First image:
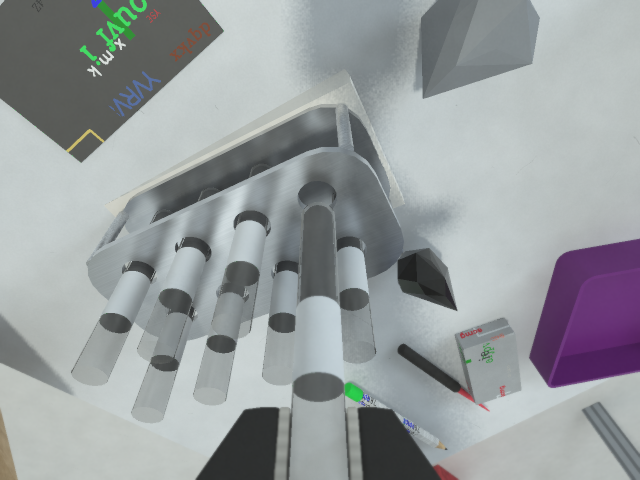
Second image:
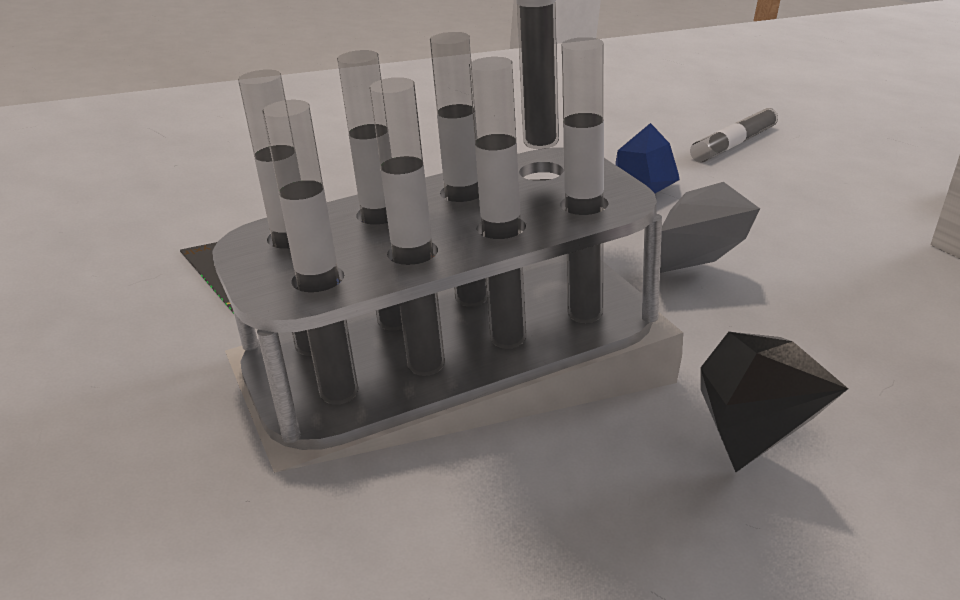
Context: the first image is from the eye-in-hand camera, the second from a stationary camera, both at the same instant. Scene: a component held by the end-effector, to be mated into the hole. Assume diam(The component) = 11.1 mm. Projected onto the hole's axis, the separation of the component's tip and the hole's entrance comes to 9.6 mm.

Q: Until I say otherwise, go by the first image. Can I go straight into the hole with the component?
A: Yes. It's lined up and straight, so push it straight in.
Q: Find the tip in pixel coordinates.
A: (318, 214)
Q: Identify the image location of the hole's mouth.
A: (317, 198)
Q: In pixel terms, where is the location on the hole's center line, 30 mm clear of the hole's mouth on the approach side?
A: (317, 253)
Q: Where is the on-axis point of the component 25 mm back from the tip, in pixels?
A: (318, 264)
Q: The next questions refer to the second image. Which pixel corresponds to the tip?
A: (541, 142)
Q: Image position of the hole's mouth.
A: (541, 171)
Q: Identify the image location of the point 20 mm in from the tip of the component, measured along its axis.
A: (538, 79)
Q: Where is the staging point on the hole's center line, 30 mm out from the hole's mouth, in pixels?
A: (537, 78)
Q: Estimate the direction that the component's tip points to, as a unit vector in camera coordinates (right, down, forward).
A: [0.07, 0.85, 0.53]
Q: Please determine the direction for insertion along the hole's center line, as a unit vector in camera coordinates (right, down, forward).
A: [0.07, 0.84, 0.53]
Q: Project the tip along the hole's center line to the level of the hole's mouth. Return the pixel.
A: (542, 171)
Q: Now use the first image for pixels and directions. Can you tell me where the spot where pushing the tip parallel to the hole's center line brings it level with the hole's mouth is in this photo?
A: (318, 198)
